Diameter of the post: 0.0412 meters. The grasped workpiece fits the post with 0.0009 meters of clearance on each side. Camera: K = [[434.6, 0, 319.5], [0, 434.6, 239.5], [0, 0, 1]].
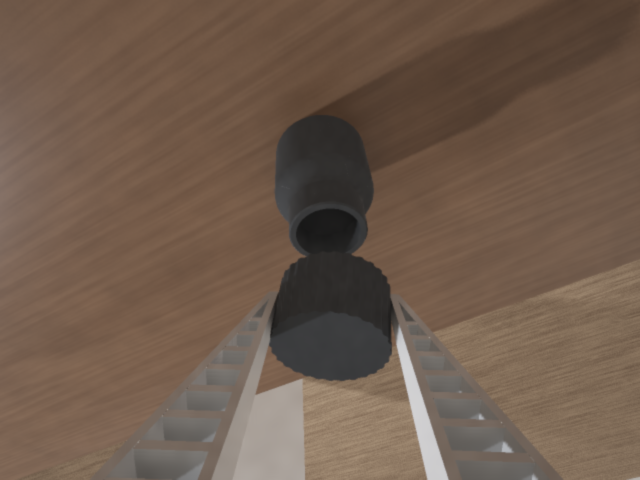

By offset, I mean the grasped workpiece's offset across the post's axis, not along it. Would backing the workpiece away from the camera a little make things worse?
No
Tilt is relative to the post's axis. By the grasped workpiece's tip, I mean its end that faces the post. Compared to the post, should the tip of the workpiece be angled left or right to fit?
Left.
